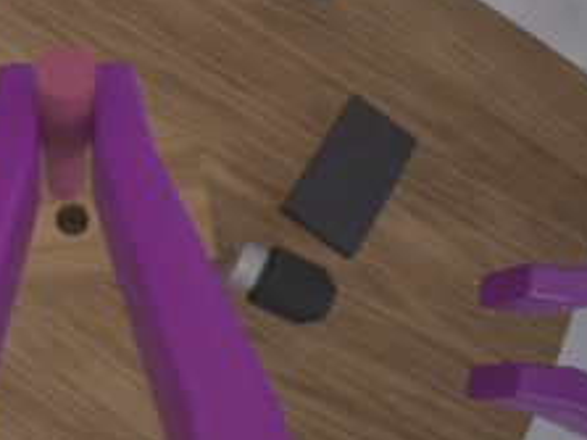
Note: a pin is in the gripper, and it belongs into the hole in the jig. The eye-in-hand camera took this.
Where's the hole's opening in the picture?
(72, 219)
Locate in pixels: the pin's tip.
(64, 181)
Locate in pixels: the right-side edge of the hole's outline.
(89, 218)
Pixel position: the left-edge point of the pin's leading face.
(45, 182)
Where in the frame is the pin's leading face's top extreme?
(64, 163)
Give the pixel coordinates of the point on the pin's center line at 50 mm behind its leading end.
(65, 118)
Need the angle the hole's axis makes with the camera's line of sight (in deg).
11.7°
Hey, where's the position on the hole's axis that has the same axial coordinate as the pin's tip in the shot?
(73, 199)
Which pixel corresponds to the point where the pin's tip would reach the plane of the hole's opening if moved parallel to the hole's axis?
(64, 203)
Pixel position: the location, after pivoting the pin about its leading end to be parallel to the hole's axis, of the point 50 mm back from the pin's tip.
(65, 118)
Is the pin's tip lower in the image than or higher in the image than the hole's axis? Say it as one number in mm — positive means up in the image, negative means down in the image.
+5
